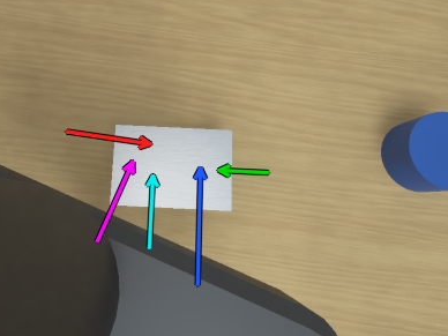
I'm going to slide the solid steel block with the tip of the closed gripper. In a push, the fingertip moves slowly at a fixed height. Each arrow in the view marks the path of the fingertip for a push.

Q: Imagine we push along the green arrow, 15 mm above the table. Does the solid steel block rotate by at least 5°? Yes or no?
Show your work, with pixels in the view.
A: The push goes from [267, 172] to [219, 170].
In the view, it goes mostly left.
The center of mass is at [171, 169].
The push's line passes through the center of mass.
Pushing left, through the center of mass, slides it with almost no turn.
Answer: No
